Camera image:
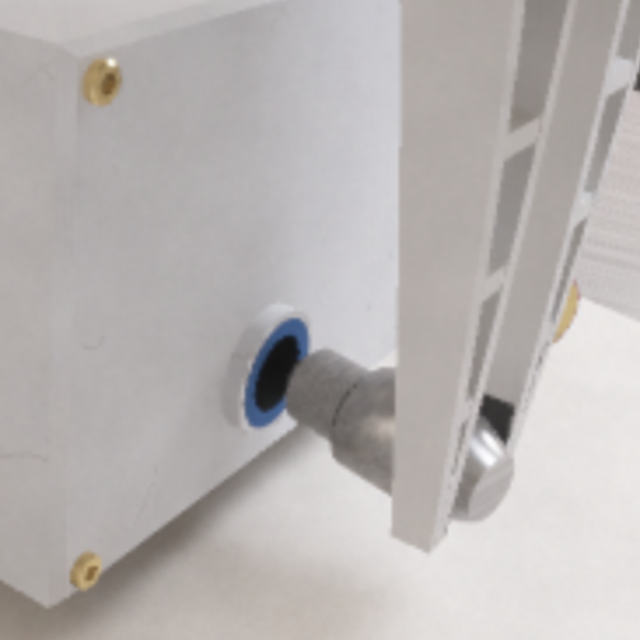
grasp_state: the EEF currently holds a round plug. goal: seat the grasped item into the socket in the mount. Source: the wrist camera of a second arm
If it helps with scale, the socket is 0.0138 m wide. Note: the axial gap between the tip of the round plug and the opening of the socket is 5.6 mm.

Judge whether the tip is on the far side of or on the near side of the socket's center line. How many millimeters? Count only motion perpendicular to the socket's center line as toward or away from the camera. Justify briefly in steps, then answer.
Tip at (304, 379), socket at (277, 373)
Gap along the axis ≈ 5.6 mm
Pushed straight in, it lands at (275, 367)
Its miss has a component of 3.6 px to the near side
Scale that way ≈ 2.59 px/mm
Offset = 3.6 / 2.59 = 1.4 mm
So: 1.4 mm to the near side
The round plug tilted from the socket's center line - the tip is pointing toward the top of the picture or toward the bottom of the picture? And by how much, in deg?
6° up
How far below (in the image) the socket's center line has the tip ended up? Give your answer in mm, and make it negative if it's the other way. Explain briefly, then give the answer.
Tip at (304, 379), socket at (277, 373)
Gap along the axis ≈ 5.6 mm
Pushed straight in, it lands at (275, 367)
Its miss has a component of 4.7 px toward the top of the picture
Scale that way ≈ 6.03 px/mm
Offset = 4.7 / 6.03 = 0.8 mm
So: -0.8
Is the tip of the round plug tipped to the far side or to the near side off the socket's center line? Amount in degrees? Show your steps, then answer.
If it were straight, the round plug would be seen about 66° from end-on
It's seen about 57° from end-on
Its back end leans 66 - 57 = 9° to the near side, so its tip points to the far side
So: 9° to the far side
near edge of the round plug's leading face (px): (290, 373)
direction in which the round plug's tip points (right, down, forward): [-0.67, -0.41, 0.63]
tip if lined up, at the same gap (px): (305, 385)
